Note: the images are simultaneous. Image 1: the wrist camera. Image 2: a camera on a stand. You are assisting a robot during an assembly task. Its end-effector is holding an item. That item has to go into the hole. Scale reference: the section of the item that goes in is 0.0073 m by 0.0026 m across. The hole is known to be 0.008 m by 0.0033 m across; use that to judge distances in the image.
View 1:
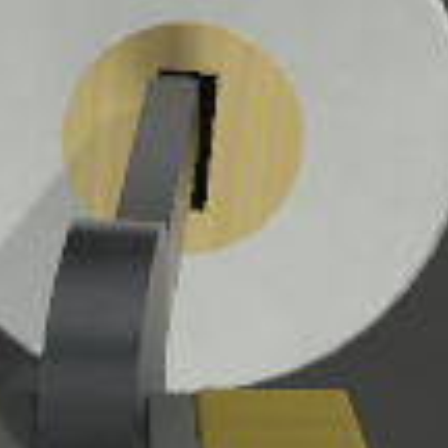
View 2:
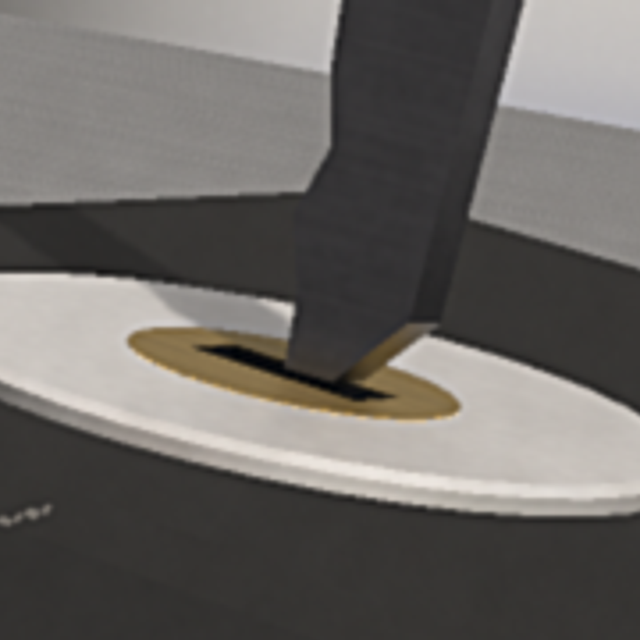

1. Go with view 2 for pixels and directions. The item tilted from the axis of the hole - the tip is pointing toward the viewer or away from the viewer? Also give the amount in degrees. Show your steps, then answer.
If it were straight, the item would be seen about 79° from end-on
It's seen about 83° from end-on
Its tail end leans 83 - 79 = 4° away from the viewer, so its tip points toward the viewer
Answer: toward, 4°
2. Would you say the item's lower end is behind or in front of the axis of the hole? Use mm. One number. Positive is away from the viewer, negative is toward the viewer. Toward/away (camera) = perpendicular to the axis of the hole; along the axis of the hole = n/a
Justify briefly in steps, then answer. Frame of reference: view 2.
View 2: tip at [324, 374], hole at [293, 373]
View 1: tip at [175, 123], hole at [182, 141]
Let g be the gap along the axis, d the offset away from view 2's camera, and s the offset to the right in view 2
s ≈ 1.2 mm
In view 2 it looks 0.2 mm out along the axis: 0.98 g + 0.19 d = 0.2
In view 1 it looks -0.4 mm across the axis (right is positive): -0.88 d - 0.47 s = -0.4
Solving: g = 0.2 mm, d = -0.2 mm
Answer: -0.2
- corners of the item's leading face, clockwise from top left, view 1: [152, 103], [200, 105], [198, 143], [150, 141]
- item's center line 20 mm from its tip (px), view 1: [143, 278]
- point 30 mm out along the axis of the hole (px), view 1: [174, 388]
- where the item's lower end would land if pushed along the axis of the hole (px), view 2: [322, 380]
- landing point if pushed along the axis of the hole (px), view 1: [175, 121]
